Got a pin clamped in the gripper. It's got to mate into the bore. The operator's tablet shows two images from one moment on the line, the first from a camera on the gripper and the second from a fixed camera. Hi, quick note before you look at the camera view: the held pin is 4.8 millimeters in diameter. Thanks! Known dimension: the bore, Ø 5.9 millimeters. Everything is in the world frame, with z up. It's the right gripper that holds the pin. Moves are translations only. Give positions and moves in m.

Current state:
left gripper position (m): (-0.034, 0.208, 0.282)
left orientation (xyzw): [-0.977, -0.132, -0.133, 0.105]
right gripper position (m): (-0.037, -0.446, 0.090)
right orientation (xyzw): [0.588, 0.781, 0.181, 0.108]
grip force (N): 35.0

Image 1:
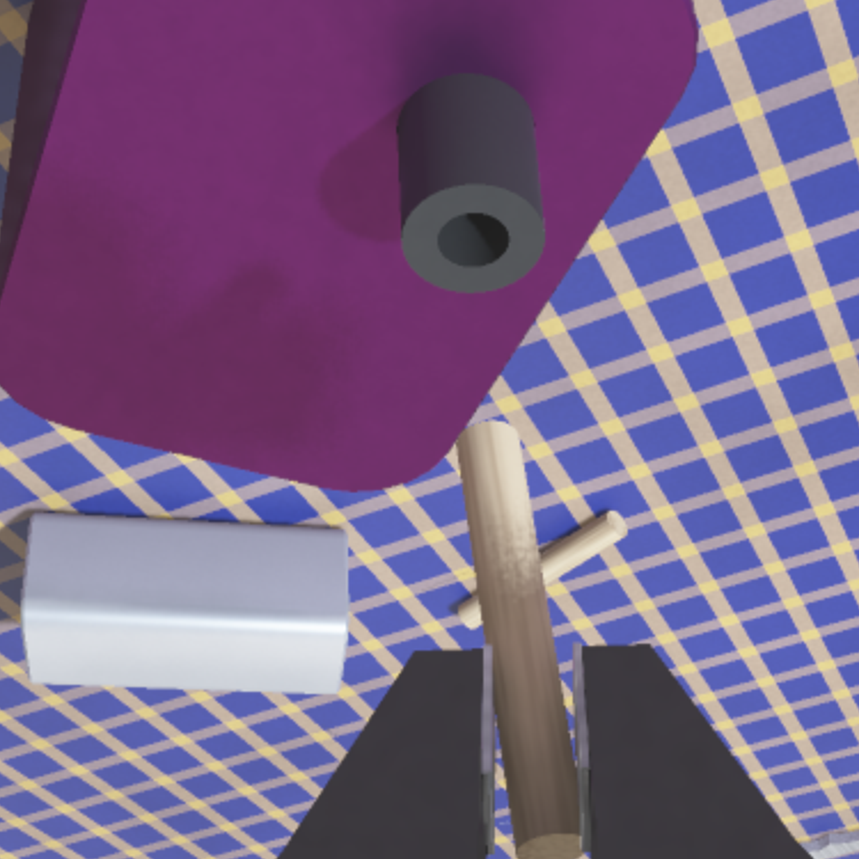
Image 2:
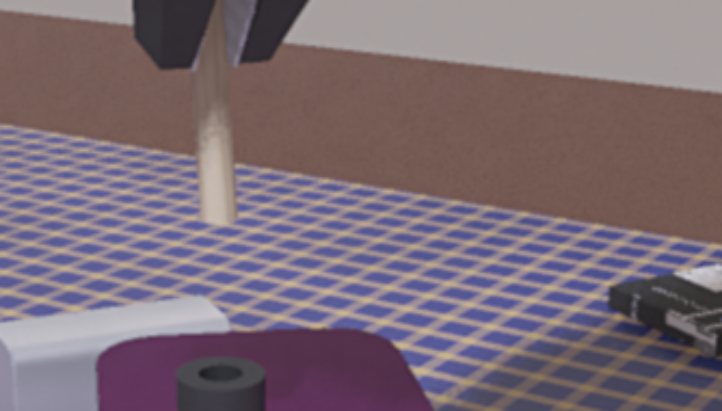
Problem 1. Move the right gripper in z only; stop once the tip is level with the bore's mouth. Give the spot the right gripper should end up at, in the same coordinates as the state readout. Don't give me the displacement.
(-0.037, -0.446, 0.069)
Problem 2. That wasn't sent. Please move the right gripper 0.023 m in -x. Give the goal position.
(-0.060, -0.446, 0.090)
